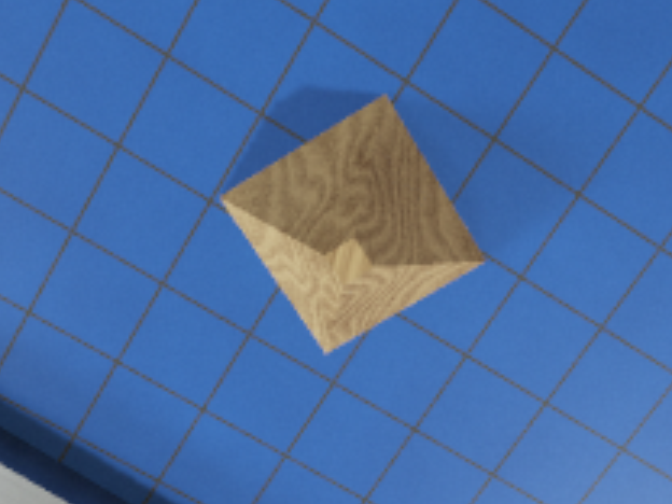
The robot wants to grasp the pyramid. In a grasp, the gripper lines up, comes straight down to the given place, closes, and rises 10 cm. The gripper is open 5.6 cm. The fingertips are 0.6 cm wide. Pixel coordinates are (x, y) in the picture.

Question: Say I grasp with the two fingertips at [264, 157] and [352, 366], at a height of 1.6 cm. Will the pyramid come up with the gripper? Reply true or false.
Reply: false
